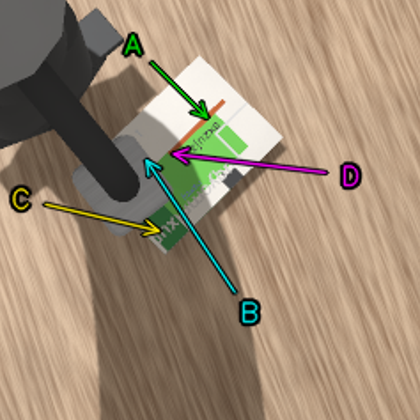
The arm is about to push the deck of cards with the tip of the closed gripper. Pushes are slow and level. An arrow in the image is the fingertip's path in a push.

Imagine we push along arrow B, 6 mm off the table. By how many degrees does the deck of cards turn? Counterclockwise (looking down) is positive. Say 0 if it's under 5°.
-26
